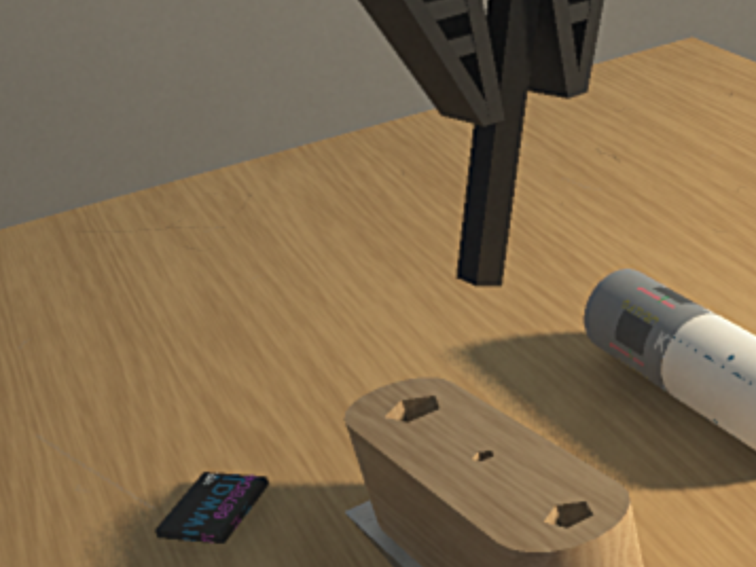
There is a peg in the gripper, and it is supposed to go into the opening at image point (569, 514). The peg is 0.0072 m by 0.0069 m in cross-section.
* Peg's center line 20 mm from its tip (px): (496, 149)
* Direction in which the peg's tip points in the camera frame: [-0.16, 0.89, 0.43]
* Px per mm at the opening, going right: 6.2
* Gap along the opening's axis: 37 mm
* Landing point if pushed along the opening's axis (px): (531, 487)
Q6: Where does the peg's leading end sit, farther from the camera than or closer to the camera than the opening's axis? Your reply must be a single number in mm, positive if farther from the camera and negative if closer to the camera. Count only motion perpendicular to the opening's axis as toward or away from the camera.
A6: +12
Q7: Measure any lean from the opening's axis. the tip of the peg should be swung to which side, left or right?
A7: right
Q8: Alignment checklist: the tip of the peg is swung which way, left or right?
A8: left
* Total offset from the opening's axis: 13 mm
